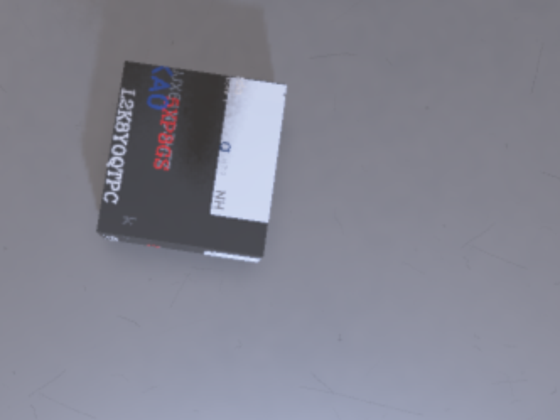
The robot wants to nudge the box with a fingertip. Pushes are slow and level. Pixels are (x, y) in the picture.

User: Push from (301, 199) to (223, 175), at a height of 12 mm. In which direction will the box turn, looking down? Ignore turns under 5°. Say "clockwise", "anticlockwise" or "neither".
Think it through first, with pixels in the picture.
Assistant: In the picture, it goes mostly left.
The center of mass is at (192, 164).
The push's line passes through the center of mass.
Pushing left, through the center of mass, slides it with almost no turn.
Answer: neither
